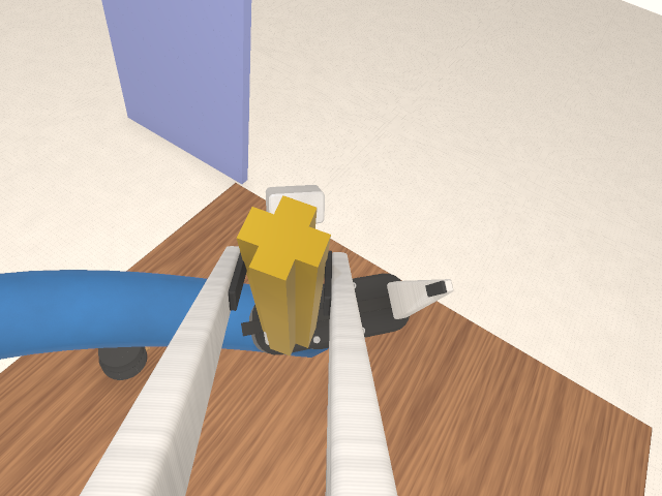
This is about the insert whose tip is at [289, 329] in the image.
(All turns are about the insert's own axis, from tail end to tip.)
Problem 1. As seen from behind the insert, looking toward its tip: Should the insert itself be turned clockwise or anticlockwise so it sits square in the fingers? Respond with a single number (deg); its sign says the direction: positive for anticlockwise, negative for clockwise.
17
